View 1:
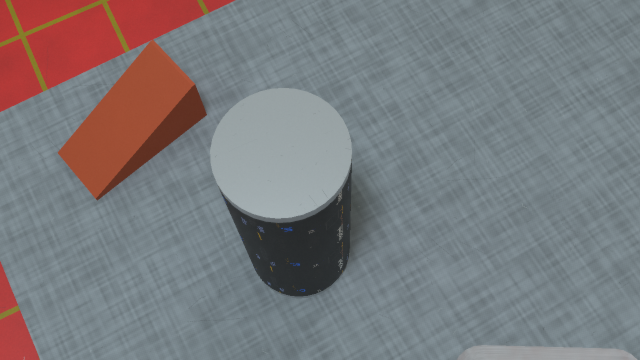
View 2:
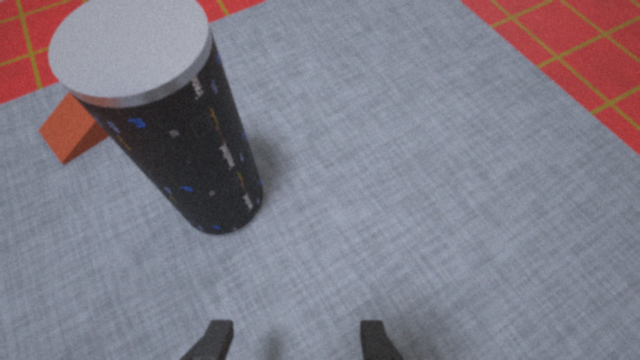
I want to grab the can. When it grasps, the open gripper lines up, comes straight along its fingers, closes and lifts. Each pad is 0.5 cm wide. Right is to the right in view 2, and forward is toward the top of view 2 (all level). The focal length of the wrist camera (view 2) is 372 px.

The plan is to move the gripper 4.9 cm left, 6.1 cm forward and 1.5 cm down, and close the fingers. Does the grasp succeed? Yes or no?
No

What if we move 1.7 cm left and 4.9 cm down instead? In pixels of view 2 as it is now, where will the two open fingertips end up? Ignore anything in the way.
[219, 339] and [314, 339]
